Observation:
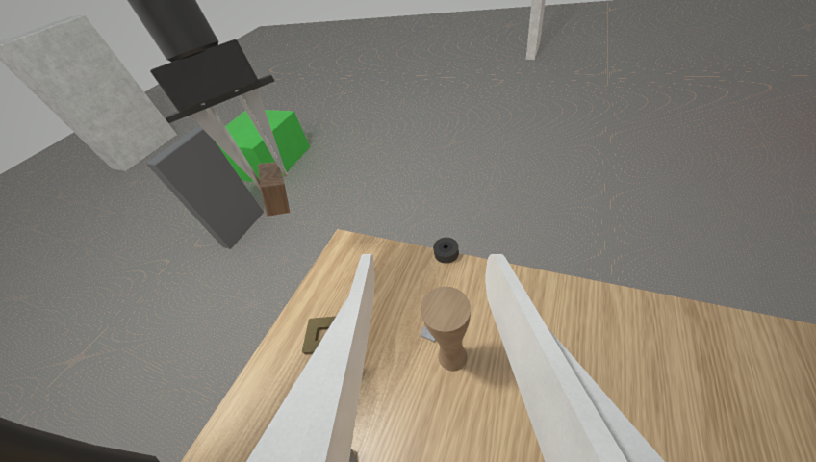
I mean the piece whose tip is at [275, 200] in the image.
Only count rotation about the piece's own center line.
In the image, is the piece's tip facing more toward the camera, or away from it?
toward
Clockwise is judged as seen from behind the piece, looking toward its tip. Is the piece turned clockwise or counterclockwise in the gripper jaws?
counterclockwise
